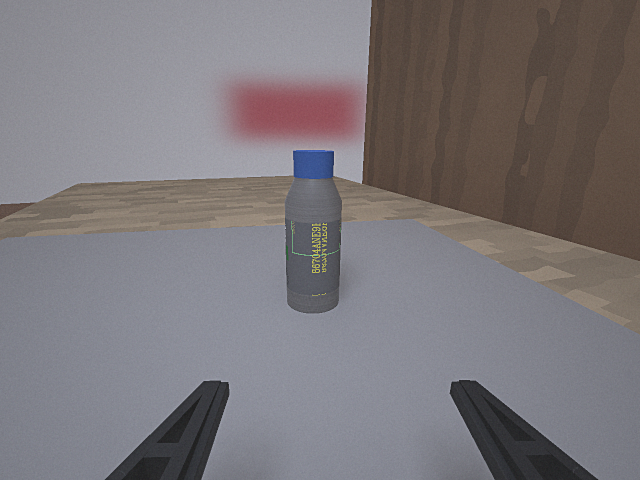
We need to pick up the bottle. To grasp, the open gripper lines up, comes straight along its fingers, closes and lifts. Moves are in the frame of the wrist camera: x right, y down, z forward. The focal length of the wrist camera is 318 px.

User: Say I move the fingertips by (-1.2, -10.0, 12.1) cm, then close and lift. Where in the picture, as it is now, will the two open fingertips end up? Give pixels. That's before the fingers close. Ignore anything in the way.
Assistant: (261, 159) and (360, 160)

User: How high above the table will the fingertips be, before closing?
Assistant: 10.8 cm

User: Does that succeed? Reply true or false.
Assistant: true

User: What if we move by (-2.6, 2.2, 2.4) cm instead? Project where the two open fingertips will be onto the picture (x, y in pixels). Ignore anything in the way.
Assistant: (179, 415) and (357, 414)

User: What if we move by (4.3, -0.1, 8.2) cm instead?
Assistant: (346, 318) and (466, 318)
